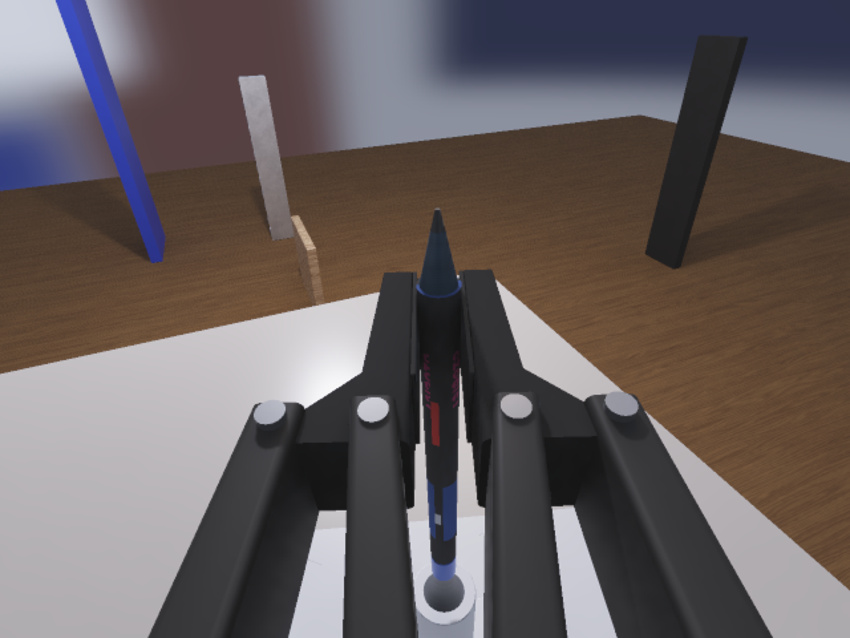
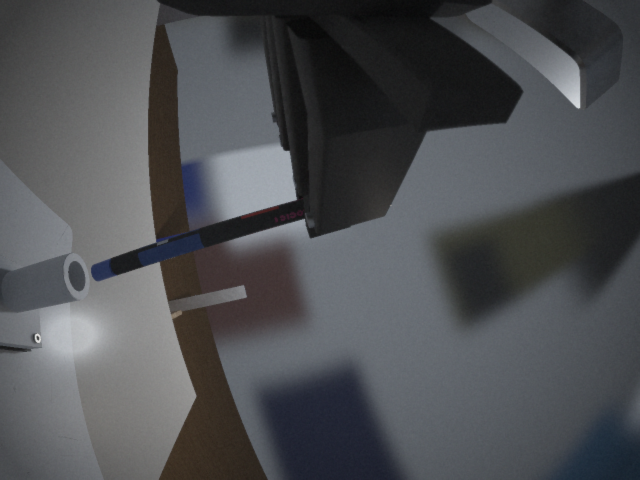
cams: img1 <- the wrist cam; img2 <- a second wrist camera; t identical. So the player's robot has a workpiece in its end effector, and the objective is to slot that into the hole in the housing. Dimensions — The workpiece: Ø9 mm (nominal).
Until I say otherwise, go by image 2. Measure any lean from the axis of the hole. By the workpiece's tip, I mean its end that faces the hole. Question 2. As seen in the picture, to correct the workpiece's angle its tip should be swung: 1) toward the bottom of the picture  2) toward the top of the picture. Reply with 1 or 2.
2
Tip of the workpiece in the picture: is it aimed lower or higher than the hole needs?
lower
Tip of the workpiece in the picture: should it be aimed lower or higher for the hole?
higher
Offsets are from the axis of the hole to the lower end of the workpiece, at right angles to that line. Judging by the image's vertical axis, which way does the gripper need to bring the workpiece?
Up
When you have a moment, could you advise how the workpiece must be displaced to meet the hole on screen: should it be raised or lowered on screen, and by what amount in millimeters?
Raised, 0.8 mm
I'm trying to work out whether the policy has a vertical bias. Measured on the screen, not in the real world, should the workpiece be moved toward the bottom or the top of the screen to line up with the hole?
Top
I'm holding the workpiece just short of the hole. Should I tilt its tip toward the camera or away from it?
Toward the camera.
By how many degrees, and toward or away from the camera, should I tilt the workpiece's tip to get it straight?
6 degrees, toward the camera.
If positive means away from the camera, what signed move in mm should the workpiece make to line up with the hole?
-1.5 mm
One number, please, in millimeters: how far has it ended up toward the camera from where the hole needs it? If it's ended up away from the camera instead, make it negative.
-1.5 mm
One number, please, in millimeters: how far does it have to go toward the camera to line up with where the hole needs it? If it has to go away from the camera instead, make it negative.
+1.5 mm
